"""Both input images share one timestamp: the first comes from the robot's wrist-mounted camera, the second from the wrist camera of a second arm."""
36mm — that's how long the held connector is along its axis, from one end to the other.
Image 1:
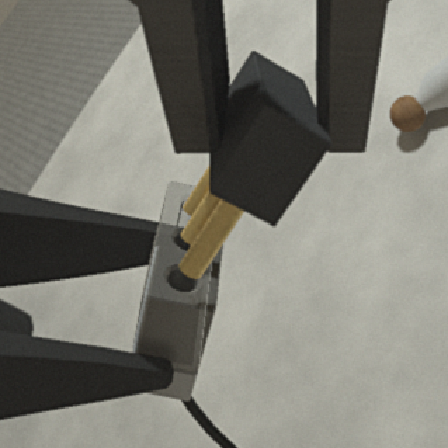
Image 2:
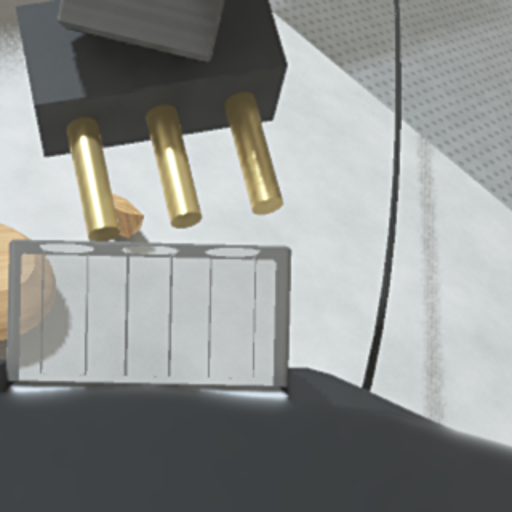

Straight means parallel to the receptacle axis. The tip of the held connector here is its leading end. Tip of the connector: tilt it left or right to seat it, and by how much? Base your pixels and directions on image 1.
Right by 17°

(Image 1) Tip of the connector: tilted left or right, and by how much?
Left by 17°

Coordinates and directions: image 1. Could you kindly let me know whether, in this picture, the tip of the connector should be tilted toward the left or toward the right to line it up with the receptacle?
The tip should be tilted toward the right.

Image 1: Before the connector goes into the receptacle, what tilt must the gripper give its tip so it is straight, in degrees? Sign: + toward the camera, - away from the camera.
-13°

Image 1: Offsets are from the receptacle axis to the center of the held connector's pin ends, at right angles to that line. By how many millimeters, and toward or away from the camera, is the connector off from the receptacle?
5 mm toward the camera.

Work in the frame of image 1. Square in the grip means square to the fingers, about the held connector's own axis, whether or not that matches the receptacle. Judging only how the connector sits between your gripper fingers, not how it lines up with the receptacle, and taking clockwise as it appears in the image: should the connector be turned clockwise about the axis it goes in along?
Yes

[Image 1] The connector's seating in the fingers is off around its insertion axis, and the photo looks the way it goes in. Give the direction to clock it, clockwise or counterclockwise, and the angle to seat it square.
clockwise, 9°

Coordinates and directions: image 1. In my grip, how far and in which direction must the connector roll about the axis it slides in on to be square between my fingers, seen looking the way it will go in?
9° clockwise
